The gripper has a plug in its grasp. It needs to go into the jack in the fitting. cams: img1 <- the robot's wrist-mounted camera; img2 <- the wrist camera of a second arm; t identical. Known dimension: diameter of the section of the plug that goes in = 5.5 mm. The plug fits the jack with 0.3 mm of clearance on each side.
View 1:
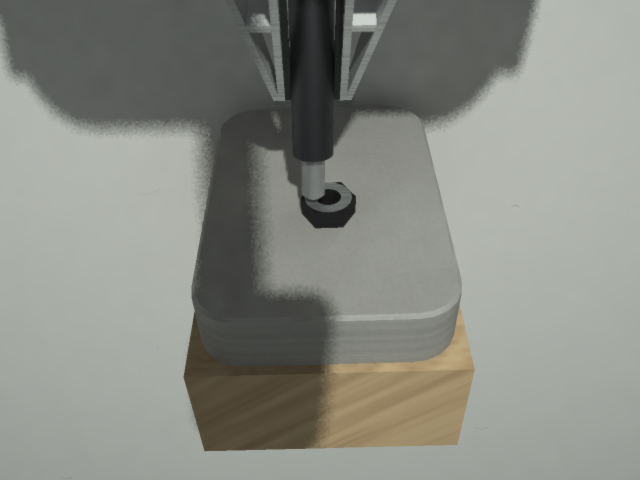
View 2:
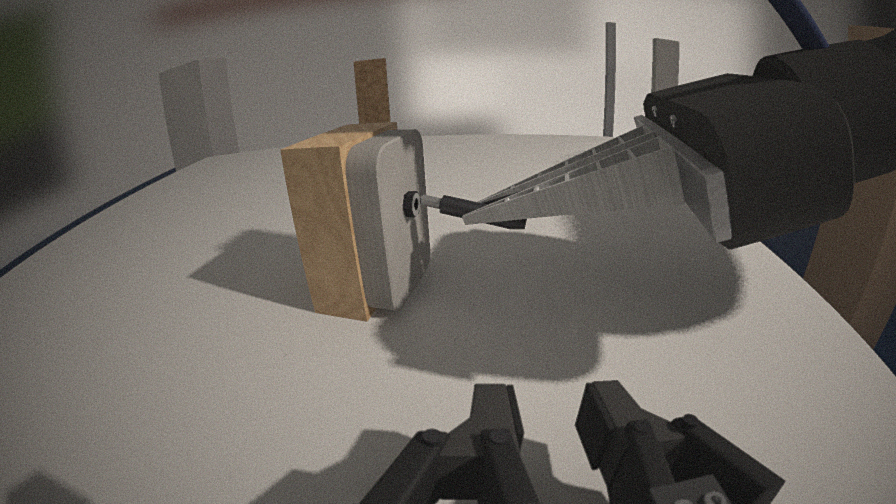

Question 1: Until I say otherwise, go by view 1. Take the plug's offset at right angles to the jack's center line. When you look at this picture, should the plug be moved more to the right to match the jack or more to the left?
right
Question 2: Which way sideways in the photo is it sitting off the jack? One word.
left
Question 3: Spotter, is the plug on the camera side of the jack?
Yes
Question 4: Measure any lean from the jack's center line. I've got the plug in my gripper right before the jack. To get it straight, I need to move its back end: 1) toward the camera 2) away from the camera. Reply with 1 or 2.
1
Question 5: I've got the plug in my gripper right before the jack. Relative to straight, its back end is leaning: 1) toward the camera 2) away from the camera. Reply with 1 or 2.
2
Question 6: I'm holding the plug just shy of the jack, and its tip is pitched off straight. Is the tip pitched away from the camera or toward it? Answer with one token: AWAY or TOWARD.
TOWARD
